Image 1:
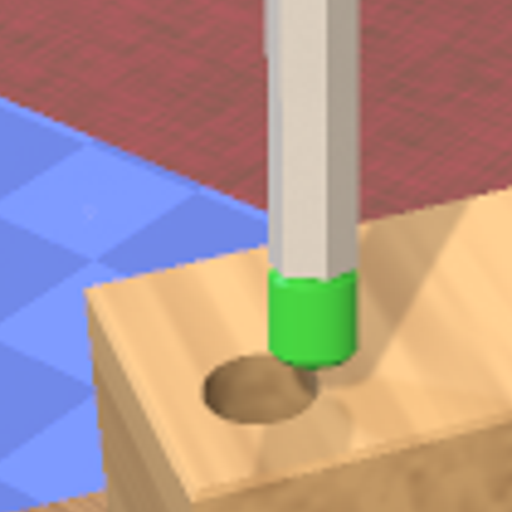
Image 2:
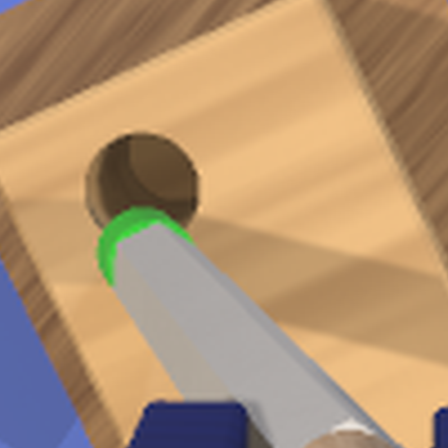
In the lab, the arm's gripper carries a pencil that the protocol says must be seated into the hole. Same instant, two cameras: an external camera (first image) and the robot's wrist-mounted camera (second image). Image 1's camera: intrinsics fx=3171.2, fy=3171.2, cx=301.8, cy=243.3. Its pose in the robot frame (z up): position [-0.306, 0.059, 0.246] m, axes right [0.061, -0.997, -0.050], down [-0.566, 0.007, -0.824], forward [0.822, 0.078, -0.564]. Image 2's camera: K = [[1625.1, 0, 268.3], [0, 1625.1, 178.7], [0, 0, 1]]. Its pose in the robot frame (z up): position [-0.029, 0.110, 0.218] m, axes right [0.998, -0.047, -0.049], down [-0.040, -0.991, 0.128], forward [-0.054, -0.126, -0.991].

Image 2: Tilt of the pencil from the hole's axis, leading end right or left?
left
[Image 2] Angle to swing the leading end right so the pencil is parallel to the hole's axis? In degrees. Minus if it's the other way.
+15.9
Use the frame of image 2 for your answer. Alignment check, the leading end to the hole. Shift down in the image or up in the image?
up
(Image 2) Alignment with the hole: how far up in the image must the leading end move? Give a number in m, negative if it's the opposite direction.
+0.0055
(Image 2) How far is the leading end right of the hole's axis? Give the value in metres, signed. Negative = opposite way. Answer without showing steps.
+0.0002
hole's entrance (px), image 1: (260, 388)
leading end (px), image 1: (313, 357)
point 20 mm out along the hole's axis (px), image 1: (248, 225)
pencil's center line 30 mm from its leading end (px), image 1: (312, 68)
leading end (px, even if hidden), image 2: (139, 250)
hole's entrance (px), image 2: (142, 190)
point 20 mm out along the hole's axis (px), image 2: (114, 220)
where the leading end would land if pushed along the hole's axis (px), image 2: (144, 243)
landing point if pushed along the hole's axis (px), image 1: (315, 388)
